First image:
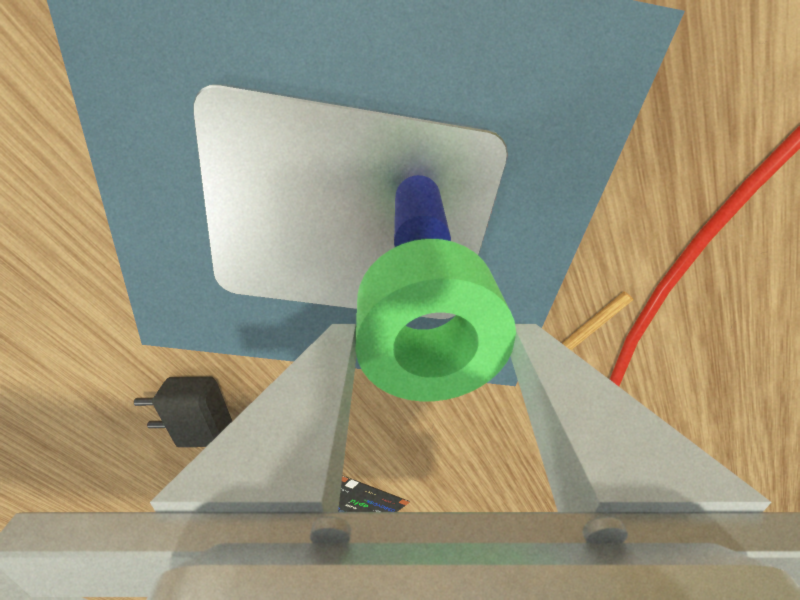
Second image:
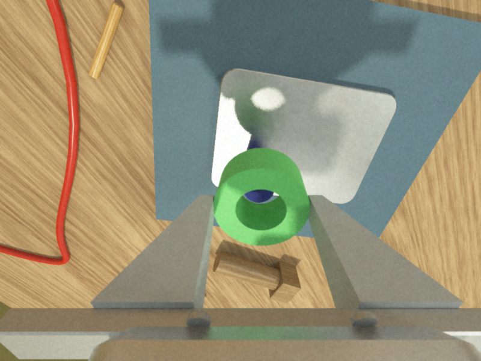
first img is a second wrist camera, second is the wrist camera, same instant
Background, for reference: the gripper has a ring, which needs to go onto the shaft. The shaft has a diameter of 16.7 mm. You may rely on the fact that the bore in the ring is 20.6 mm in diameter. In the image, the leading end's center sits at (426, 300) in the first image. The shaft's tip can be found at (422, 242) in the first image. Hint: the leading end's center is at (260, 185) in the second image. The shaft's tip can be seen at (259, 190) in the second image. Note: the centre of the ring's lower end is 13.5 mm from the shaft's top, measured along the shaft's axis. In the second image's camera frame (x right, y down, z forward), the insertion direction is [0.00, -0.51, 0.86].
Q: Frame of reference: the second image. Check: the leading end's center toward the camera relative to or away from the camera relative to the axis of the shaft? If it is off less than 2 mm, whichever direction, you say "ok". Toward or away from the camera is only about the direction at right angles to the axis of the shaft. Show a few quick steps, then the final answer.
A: The second image: leading end at (260, 185), shaft at (259, 190)
The first image: leading end at (426, 300), shaft at (422, 242)
Let g be the gap along the axis, d the offset away from the second image's camera, and s the offset to the right in the second image
s ≈ 0.9 mm
In the second image it looks -2.1 mm out along the axis: 0.55 g + 0.84 d - 0.01 s = -2.1
In the first image it looks 16.2 mm out along the axis: 0.44 g - 0.9 d + 0.02 s = 16.2
Solving: g = 13.5 mm, d = -11.4 mm
Answer: Toward

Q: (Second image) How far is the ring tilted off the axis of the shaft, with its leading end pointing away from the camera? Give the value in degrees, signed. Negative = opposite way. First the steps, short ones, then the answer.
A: If it were straight, the ring would be seen about 32° from end-on
It's seen about 32° from end-on
Its back end leans 32 - 32 = 0°
Answer: 0

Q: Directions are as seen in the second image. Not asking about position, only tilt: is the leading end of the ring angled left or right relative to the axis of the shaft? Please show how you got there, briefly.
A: Leading end at (260, 185)
10 mm back along its center line: (260, 197)
If it were straight, that would be at (262, 197)
The difference has a component of 1.5 px left
At about 2.3 px/mm, that's 1.5 / 2.3 = 0.7 mm
Its back end leans asin(0.7 / 10) = 4° that way, so its leading end points right
Answer: Right
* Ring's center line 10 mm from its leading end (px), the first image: (430, 322)
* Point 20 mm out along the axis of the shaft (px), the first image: (426, 278)
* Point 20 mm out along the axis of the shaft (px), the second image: (262, 213)
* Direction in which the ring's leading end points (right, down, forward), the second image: [0.07, -0.50, 0.86]
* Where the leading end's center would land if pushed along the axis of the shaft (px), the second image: (258, 171)
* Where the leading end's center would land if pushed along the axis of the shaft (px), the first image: (423, 276)
